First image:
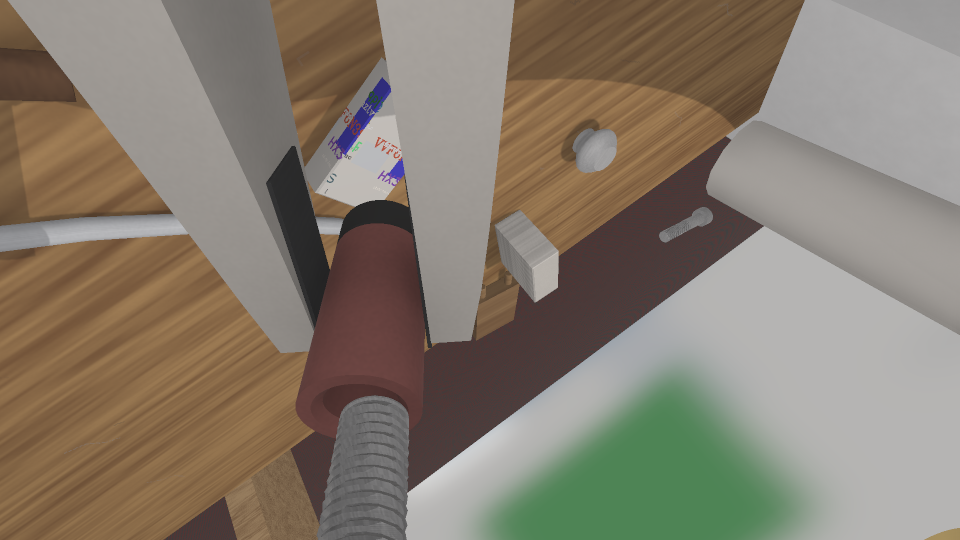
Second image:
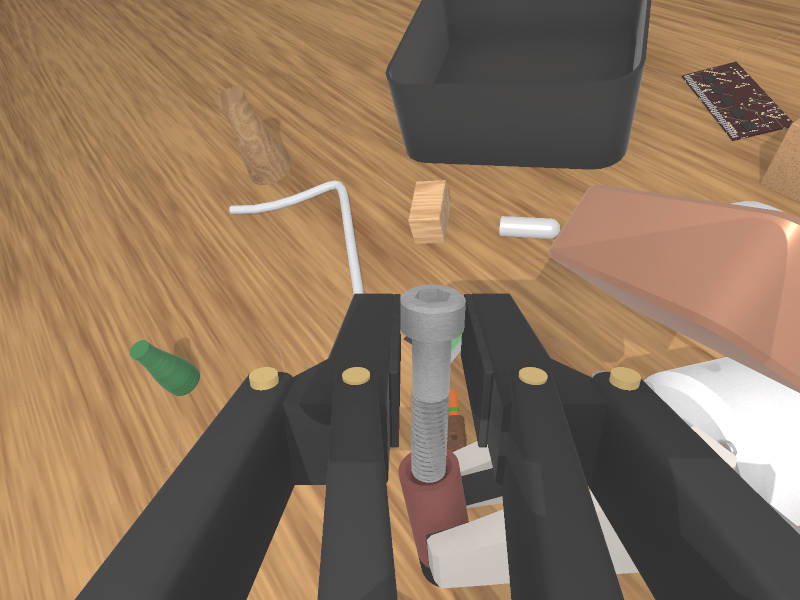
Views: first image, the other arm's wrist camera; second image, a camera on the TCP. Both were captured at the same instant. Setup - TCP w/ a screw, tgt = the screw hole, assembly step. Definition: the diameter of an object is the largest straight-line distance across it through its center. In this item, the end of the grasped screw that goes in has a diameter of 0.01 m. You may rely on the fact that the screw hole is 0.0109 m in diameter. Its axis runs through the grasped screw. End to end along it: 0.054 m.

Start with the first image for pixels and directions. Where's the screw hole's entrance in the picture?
(360, 411)

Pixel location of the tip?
(375, 417)

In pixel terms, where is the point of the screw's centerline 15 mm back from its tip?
(363, 522)

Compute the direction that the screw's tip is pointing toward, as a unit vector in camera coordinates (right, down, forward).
[-0.11, -0.53, 0.84]

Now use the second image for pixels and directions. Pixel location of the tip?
(428, 470)

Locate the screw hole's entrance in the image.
(428, 467)

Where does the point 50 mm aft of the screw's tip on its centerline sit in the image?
(432, 311)

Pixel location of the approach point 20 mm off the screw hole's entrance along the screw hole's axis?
(417, 412)

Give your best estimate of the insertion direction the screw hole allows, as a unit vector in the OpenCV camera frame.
[0.17, 0.89, 0.42]

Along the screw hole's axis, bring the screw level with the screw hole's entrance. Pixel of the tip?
(428, 472)

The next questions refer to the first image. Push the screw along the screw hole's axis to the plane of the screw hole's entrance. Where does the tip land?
(375, 411)

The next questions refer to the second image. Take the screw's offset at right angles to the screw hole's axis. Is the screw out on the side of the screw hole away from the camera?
No

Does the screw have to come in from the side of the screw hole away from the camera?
No

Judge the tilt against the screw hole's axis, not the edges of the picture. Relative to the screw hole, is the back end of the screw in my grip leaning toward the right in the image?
Yes

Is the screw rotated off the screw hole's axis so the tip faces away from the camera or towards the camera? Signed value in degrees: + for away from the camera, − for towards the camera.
1

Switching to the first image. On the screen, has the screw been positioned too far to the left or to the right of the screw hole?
It has been positioned too far to the right.
